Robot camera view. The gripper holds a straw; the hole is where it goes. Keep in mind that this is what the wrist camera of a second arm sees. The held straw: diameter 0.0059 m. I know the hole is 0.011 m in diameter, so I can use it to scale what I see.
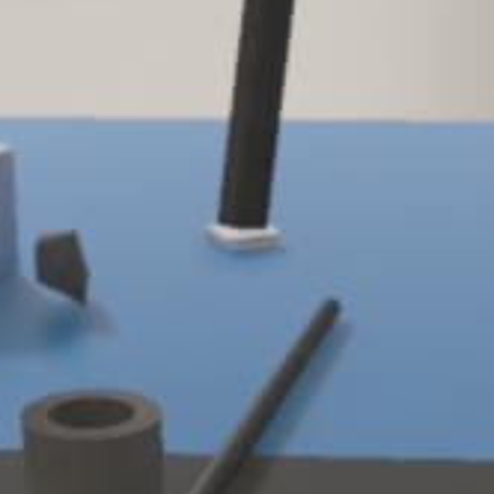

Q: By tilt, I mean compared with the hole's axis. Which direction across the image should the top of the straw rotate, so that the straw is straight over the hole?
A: Left
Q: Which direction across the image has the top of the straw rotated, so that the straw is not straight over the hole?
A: Right
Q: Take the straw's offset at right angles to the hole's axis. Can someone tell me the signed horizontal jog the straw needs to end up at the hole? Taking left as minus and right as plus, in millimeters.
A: -18.5 mm
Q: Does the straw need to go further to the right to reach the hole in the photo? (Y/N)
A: N
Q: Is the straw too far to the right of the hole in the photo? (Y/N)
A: Y
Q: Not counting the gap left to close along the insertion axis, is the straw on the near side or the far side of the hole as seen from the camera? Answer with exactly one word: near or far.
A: near
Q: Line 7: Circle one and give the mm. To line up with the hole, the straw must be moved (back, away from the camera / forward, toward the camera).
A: Back, away from the camera, 2.7 mm
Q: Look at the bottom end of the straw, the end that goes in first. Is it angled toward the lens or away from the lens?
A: toward
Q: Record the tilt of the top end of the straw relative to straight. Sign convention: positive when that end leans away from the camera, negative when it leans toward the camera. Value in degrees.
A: 6.1°
